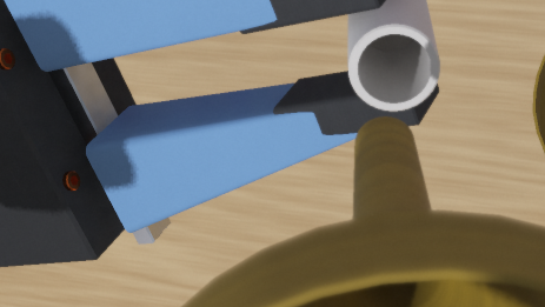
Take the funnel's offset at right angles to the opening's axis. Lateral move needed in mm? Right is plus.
3.0 mm

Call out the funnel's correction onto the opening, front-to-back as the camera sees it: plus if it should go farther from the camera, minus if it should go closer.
-2.7 mm
